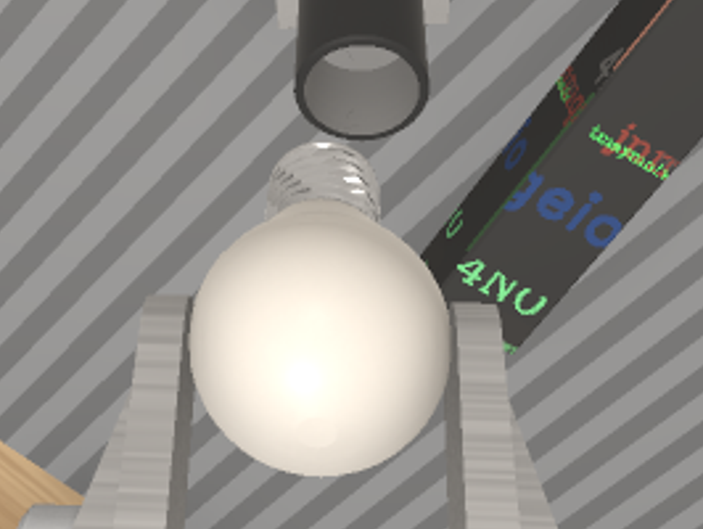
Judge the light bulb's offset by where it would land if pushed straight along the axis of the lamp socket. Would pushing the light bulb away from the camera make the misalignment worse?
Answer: Yes
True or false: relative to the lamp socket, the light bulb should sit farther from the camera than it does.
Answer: False
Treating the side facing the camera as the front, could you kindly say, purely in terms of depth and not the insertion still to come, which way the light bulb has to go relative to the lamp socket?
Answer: Toward the front
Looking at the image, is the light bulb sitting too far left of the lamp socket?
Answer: Yes
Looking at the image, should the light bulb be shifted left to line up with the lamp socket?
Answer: No
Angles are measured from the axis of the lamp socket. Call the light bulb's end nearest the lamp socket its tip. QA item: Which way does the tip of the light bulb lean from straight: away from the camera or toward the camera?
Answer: The tip leans 11° away from the camera.
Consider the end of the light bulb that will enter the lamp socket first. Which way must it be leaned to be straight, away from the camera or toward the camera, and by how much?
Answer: Toward the camera, 11°
